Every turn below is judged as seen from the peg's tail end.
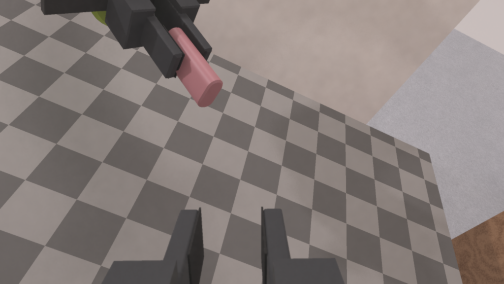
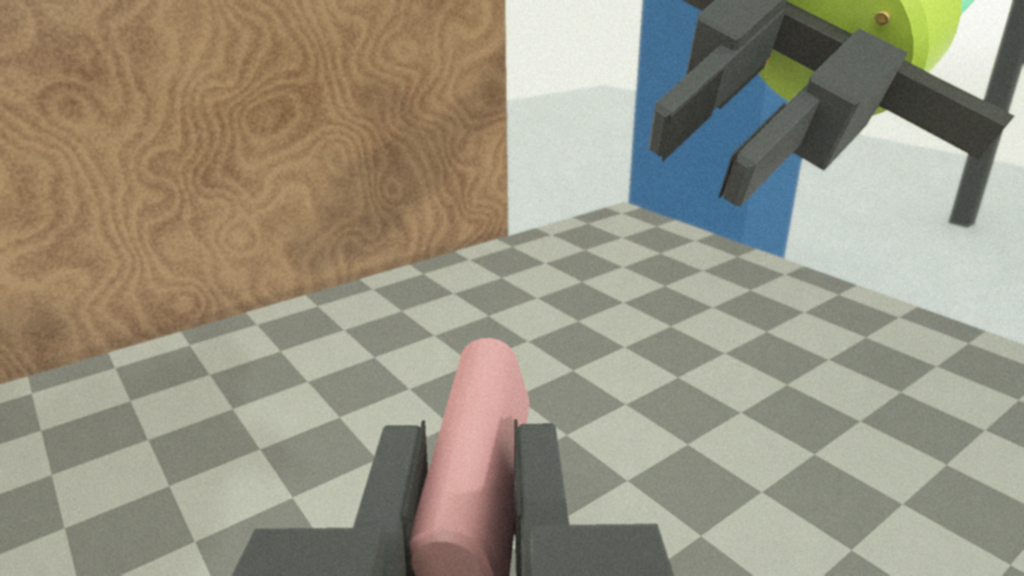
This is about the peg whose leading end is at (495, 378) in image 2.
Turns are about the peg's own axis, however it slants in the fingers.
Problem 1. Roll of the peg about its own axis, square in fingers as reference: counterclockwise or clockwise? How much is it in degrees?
15° counterclockwise
